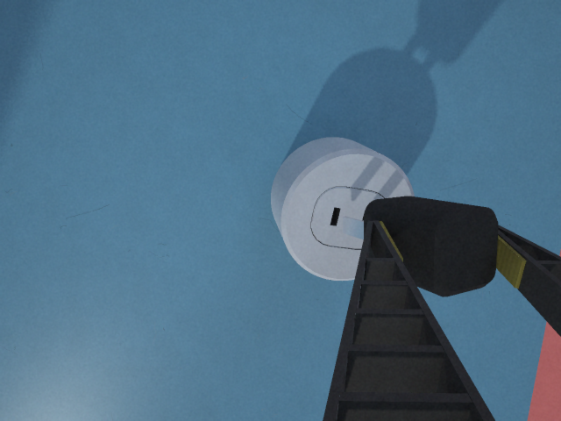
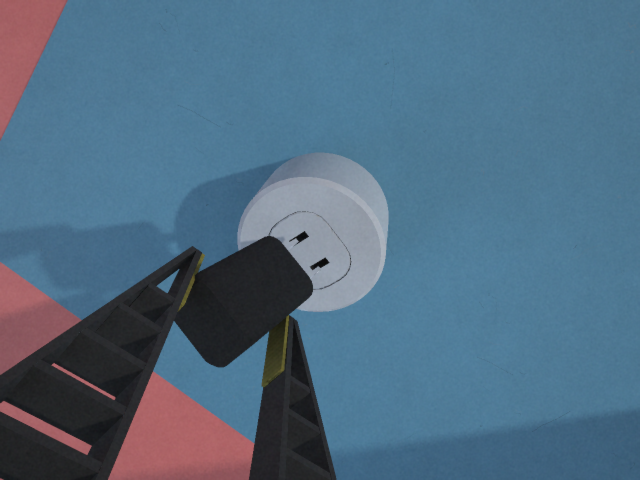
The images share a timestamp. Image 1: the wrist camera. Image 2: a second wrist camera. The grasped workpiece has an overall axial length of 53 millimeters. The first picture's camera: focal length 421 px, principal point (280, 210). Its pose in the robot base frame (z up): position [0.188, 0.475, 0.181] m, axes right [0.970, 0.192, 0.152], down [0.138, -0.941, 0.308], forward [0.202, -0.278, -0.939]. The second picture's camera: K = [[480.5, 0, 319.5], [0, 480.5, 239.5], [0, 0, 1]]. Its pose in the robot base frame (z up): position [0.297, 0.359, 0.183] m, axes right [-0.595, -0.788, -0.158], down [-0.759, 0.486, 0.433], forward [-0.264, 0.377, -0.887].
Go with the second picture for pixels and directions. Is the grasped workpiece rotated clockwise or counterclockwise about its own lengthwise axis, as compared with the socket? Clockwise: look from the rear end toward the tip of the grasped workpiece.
Counterclockwise

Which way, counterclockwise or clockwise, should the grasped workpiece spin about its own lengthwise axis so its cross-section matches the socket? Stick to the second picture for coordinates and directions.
Clockwise

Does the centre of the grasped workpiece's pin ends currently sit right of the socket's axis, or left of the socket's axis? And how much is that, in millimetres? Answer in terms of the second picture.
1.0 mm left

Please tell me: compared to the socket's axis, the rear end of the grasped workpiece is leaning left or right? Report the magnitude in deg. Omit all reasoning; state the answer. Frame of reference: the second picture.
19° left

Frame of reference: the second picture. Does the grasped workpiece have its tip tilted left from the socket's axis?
No
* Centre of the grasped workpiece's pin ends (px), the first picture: (357, 222)
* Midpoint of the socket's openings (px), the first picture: (350, 218)
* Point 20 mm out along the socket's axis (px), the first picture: (367, 237)
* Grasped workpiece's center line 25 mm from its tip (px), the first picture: (402, 234)
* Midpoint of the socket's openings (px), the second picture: (309, 251)
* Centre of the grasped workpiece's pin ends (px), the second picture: (303, 258)
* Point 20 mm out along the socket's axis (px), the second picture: (298, 279)
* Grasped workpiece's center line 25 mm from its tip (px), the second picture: (264, 285)
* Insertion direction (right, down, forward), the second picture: [0.16, -0.43, 0.89]
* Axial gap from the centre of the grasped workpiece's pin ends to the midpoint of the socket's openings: 5.7 mm
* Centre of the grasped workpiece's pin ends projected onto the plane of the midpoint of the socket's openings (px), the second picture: (306, 250)
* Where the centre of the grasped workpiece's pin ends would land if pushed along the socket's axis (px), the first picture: (352, 217)
